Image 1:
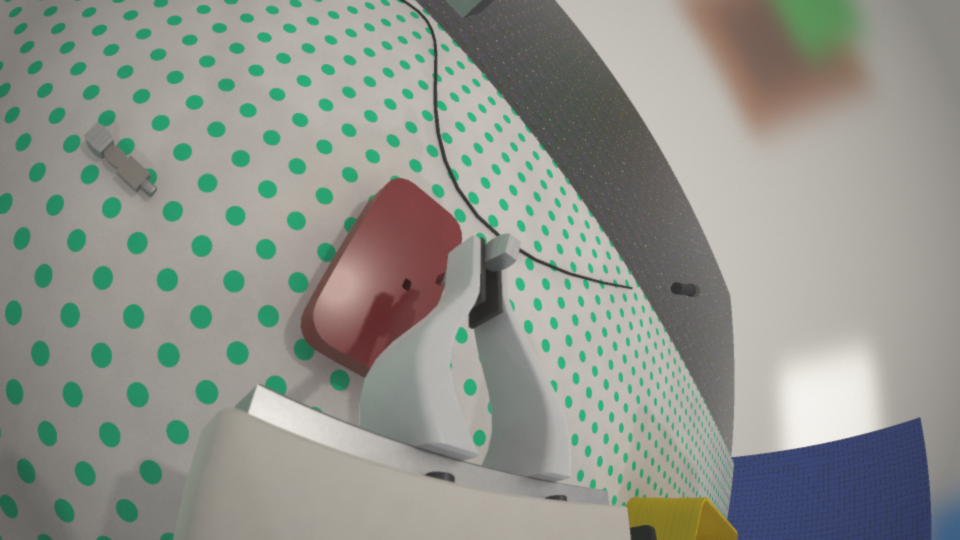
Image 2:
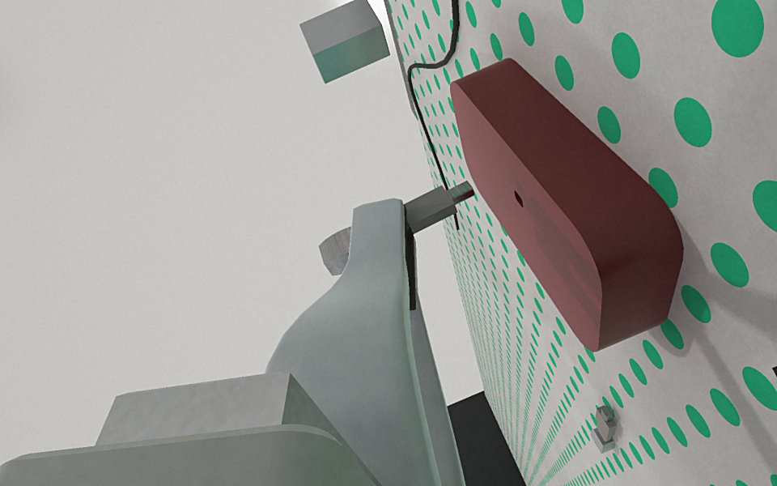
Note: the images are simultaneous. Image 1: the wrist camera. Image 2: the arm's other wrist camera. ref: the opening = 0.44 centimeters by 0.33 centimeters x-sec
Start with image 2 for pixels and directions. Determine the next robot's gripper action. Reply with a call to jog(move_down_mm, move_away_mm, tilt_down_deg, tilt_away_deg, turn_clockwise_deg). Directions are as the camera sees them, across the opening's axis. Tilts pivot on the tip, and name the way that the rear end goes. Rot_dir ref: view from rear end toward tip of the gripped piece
jog(7.0, 2.8, -3, 0, 4)
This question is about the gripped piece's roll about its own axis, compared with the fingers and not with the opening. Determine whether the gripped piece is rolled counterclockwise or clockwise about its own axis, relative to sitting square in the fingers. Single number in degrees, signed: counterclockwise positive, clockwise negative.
0
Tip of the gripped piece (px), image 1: (439, 280)
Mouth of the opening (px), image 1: (406, 284)
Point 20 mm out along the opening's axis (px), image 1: (438, 269)
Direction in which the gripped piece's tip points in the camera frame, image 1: [-0.63, 0.27, 0.73]
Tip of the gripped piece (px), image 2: (470, 187)
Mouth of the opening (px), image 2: (518, 198)
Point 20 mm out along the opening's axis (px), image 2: (442, 231)
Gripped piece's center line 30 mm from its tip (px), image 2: (357, 244)
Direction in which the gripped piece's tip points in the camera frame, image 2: [0.89, -0.45, -0.02]
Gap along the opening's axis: 10 mm
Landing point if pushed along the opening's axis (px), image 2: (510, 170)
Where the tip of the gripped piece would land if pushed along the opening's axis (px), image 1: (423, 287)
